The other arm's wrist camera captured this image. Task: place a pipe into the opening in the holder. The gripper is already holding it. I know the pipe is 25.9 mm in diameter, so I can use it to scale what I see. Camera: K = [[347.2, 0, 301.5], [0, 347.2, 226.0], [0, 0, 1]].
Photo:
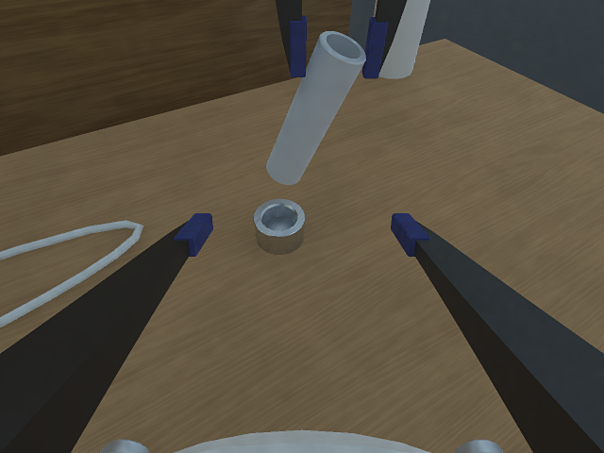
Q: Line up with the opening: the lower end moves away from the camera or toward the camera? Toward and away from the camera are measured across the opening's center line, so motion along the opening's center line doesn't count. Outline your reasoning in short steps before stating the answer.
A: Lower end at [283, 170], opening at [279, 216]
Gap along the axis ≈ 43.6 mm
Pushed straight in, it lands at [285, 212]
Its miss has a component of 3.7 px away from the camera
Scale that way ≈ 0.92 px/mm
Offset = 3.7 / 0.92 = 4.0 mm
So: toward
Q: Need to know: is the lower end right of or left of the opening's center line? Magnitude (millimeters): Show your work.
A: Lower end at [283, 170], opening at [279, 216]
Gap along the axis ≈ 43.6 mm
Pushed straight in, it lands at [285, 212]
Its miss has a component of 6.2 px right
Scale that way ≈ 1.26 px/mm
Offset = 6.2 / 1.26 = 4.9 mm
So: 4.9 mm right
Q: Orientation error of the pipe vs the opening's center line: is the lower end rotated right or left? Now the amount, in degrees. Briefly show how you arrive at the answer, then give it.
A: Lower end at [283, 170]
50 mm back along its center line: [310, 115]
If it were straight, that would be at [281, 105]
The difference has a component of 27.9 px right
At about 1.67 px/mm, that's 27.9 / 1.67 = 16.7 mm
Its top leans asin(16.7 / 50) = 20° that way, so its lower end points left
So: 20 deg left
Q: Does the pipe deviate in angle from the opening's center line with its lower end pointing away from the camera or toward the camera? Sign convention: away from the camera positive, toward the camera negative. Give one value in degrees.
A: +8
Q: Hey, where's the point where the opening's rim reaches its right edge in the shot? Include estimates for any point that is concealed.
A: [296, 215]
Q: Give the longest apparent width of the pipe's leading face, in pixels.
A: 37
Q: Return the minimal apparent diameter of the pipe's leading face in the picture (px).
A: 25
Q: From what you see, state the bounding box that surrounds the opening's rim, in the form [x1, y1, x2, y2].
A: [262, 204, 295, 229]
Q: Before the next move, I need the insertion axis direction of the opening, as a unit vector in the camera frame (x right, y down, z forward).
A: [-0.01, 0.66, 0.75]
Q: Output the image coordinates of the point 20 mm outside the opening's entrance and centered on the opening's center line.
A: [278, 198]
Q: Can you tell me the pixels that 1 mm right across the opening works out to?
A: 1.3
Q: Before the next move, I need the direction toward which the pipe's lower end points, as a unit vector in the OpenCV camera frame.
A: [-0.35, 0.53, 0.77]
